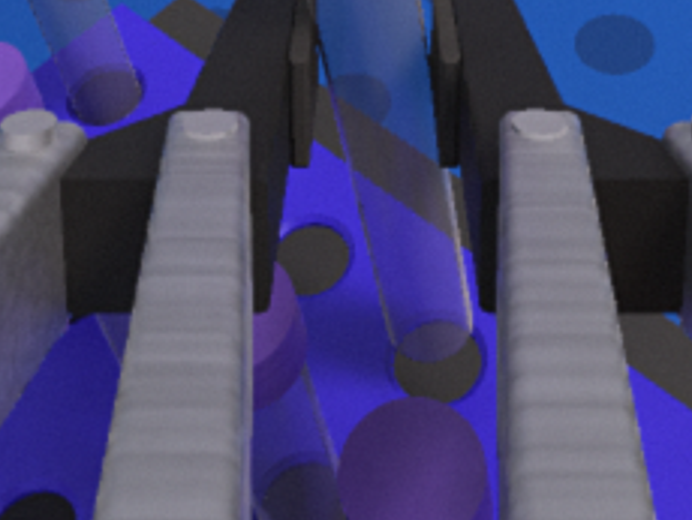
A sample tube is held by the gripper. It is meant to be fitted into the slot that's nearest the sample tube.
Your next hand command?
It's lined up and straight, so guide it straight in.

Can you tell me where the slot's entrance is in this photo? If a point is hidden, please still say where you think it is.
(435, 357)

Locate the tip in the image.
(430, 324)

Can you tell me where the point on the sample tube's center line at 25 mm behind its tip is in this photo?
(409, 220)

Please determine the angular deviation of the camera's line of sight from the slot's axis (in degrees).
29

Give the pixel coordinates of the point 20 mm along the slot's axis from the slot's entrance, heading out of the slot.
(420, 280)

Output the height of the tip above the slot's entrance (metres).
0.0084

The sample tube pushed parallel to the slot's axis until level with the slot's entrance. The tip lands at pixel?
(436, 355)
